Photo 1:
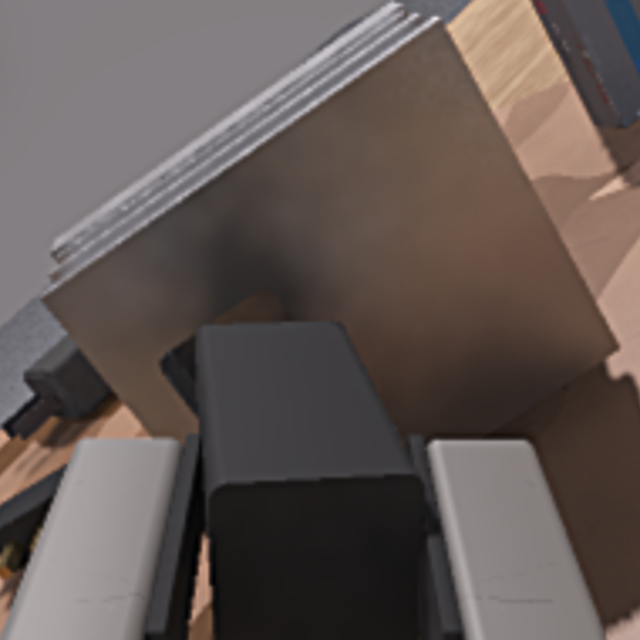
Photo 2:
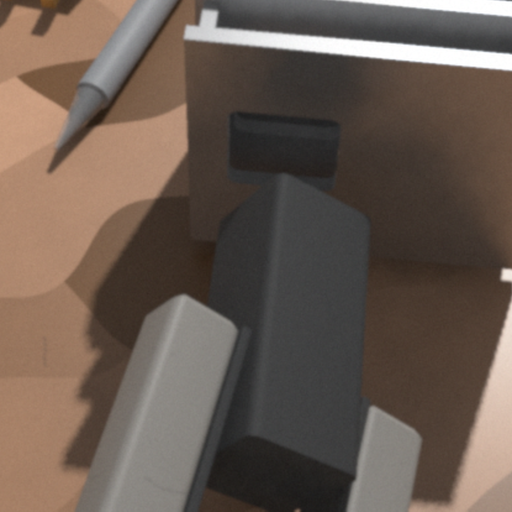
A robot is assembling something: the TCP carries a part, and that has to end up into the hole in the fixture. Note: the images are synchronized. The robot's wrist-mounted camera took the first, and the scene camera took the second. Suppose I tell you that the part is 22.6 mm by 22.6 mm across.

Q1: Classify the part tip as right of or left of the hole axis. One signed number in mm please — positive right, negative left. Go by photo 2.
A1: 4

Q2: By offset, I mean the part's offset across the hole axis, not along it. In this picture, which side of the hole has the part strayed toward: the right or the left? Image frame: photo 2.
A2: It has strayed toward the right.

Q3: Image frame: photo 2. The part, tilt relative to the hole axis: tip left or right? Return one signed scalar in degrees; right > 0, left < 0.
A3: 0

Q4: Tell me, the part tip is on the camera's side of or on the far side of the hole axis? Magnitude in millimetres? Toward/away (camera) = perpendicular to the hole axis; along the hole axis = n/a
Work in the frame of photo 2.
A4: Camera's side, 2 mm

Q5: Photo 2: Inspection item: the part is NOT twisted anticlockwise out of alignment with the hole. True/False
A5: True

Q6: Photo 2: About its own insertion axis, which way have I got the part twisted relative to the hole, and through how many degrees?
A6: Clockwise, through 33 degrees.

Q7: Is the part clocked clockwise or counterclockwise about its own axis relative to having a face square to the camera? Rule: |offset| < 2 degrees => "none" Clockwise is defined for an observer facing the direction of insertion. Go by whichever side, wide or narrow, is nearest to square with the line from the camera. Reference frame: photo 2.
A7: Clockwise
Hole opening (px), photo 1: (249, 377)
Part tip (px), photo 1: (272, 394)
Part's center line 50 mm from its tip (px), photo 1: (313, 555)
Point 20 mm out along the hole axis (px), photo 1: (259, 421)
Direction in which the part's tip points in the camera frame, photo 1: [-0.13, -0.40, 0.91]
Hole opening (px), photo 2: (282, 152)
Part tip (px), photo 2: (294, 222)
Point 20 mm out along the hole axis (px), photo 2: (273, 229)
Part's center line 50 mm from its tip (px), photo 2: (270, 454)
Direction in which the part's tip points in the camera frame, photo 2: [0.08, -0.77, 0.63]
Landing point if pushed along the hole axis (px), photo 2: (302, 147)
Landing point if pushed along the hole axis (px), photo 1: (261, 354)

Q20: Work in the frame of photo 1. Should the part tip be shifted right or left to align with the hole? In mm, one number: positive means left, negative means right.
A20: 3

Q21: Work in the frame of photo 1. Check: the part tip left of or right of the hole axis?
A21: Right
